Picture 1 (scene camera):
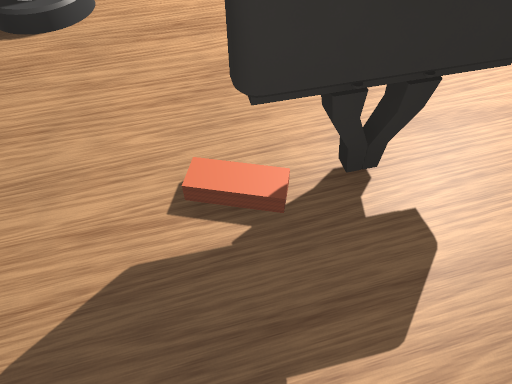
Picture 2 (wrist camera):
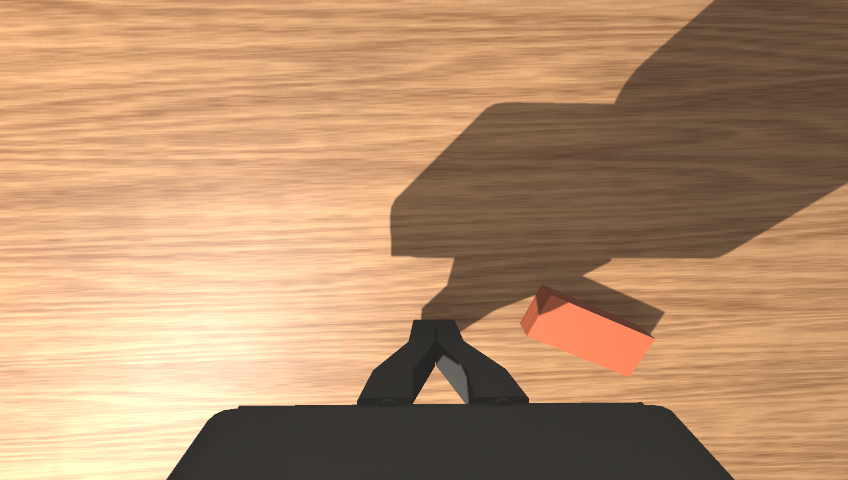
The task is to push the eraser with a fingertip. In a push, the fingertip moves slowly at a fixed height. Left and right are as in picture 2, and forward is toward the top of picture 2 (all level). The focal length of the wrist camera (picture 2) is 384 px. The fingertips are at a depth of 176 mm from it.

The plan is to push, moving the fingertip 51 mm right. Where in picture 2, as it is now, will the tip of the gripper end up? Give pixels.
[543, 331]

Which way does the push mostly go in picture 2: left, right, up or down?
right

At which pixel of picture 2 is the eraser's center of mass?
[585, 330]

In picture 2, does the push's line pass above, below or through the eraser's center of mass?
Through it

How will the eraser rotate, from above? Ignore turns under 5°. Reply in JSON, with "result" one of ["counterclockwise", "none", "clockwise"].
{"result": "none"}

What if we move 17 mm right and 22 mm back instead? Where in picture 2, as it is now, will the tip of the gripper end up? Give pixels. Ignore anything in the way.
[469, 373]

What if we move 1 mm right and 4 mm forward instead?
[436, 323]
